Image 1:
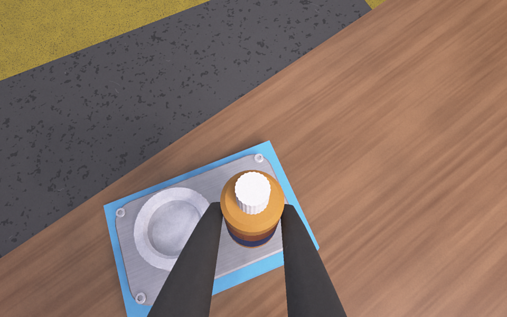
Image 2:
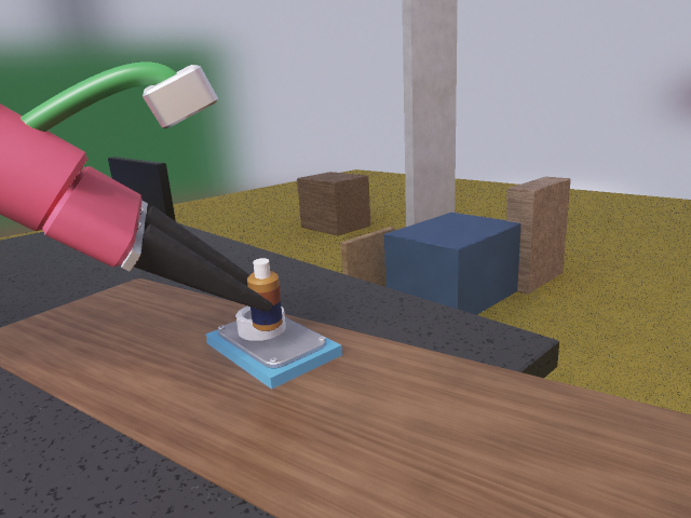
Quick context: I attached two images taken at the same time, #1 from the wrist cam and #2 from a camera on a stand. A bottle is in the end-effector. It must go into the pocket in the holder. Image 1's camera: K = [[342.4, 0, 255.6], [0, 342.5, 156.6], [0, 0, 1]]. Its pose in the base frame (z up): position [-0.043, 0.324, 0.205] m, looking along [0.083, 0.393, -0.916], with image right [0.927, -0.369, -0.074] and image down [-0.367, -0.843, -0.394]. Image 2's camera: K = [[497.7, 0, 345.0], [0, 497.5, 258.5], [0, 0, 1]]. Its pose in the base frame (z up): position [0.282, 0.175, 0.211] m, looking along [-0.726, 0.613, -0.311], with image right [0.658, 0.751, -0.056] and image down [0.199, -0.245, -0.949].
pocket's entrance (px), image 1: [173, 226]
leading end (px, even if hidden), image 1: [251, 223]
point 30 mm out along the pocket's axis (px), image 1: [153, 211]
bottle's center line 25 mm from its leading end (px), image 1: [252, 211]
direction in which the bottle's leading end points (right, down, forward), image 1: [-0.02, 0.39, 0.92]
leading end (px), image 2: [267, 324]
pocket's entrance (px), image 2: [260, 312]
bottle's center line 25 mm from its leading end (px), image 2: [265, 297]
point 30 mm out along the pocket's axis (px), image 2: [256, 280]
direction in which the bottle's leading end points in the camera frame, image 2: [0.03, 0.92, 0.40]
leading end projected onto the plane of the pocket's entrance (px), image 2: [268, 330]
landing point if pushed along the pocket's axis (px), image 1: [252, 225]
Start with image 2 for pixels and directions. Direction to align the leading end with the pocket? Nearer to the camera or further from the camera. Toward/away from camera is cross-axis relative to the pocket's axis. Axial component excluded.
further
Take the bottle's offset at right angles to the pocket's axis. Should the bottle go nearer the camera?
No
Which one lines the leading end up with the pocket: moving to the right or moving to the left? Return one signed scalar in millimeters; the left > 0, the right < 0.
5
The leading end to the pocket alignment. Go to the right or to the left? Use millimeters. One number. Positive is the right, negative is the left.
-5
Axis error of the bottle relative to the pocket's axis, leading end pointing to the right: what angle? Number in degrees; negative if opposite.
0
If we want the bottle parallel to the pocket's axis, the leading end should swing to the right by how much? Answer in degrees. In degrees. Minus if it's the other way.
0
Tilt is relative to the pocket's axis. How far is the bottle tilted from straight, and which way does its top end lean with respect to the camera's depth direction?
5 degrees, top end toward the camera
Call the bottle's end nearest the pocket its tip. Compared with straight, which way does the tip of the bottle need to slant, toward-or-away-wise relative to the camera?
Toward the camera
